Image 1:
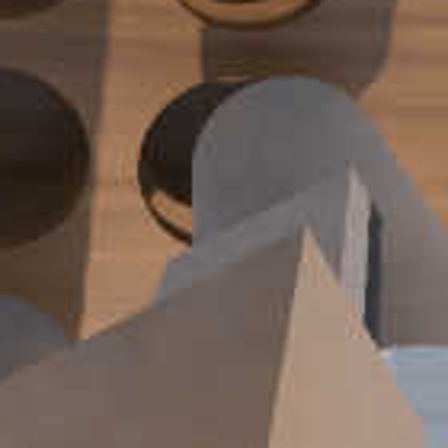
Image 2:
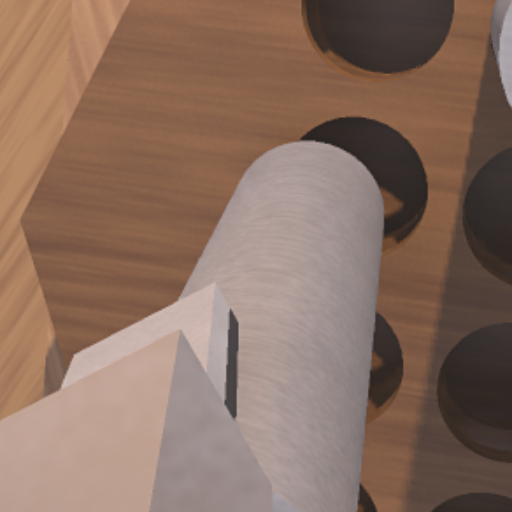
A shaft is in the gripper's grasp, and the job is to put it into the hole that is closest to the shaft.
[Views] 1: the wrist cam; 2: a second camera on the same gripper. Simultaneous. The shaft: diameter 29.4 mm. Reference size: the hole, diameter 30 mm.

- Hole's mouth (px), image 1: (233, 166)
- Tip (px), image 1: (289, 171)
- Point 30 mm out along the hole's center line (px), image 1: (254, 242)
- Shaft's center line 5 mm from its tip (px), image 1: (292, 179)
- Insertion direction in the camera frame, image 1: [-0.22, -0.27, 0.94]
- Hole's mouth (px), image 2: (353, 190)
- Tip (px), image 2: (308, 214)
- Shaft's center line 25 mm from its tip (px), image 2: (294, 261)
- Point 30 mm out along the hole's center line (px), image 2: (334, 220)
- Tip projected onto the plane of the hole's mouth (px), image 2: (316, 203)
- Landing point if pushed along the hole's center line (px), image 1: (280, 146)

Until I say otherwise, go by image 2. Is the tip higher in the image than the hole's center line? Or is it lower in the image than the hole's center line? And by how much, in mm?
2.9 mm lower

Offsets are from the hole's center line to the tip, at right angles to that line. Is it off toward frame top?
No

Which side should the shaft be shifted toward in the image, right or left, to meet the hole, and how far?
Right, 7.5 mm

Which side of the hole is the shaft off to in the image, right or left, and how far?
Left, 7.5 mm

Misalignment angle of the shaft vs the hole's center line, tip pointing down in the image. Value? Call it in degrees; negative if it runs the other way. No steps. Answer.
-7

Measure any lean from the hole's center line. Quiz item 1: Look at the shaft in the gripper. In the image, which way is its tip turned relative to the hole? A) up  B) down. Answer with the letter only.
A

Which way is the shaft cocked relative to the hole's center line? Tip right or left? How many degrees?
3° left
